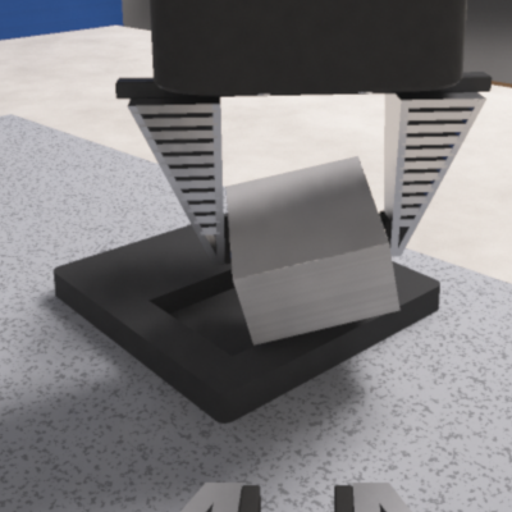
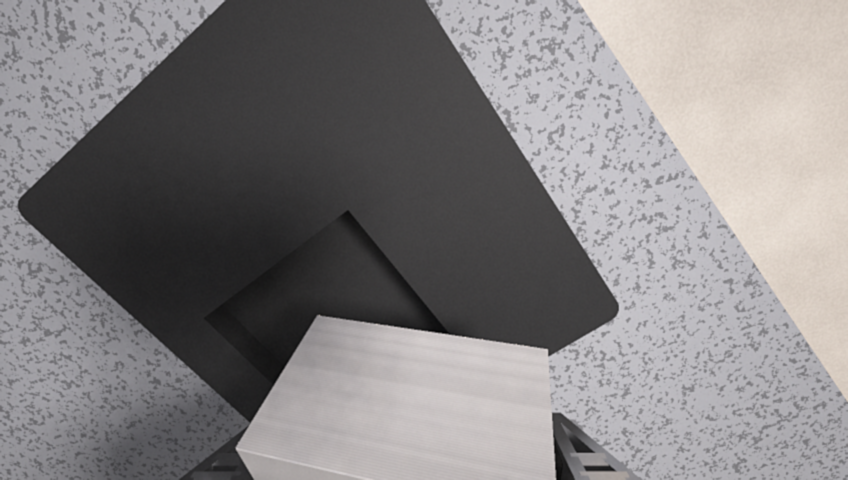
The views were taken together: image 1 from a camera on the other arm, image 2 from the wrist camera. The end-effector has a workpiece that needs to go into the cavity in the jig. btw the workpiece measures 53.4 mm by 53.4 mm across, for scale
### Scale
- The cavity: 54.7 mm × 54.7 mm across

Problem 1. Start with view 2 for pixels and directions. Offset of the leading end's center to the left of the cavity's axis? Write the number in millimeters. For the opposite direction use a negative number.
-28.5

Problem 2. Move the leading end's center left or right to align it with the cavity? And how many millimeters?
28.5 mm left

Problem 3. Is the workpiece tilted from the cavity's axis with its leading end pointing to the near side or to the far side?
near side

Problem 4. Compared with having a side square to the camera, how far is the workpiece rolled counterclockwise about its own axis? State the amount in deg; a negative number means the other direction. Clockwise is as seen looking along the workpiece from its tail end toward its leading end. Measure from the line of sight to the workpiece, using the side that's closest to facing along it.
9

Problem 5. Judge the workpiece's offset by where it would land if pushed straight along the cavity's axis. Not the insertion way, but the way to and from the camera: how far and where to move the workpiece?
5.2 mm closer to the camera

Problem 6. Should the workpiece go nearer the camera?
Yes

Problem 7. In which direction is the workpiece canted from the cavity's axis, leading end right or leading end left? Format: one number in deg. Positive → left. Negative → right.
-9

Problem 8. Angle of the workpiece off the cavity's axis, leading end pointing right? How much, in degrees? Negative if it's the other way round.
9

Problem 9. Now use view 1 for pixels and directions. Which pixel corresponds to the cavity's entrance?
[245, 302]

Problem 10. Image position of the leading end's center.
[316, 276]

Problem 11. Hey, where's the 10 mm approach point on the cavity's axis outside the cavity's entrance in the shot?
[244, 279]

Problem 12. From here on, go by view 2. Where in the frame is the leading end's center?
[428, 399]

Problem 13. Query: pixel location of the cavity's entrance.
[336, 335]

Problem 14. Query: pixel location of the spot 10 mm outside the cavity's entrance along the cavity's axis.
[328, 356]

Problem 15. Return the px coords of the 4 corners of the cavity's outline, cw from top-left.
[203, 318], [348, 209], [465, 352], [327, 436]

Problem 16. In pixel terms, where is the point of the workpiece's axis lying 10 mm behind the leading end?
[420, 436]

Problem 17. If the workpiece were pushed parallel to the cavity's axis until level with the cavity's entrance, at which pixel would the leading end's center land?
[427, 364]

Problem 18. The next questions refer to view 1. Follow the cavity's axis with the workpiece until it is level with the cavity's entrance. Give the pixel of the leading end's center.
[315, 311]
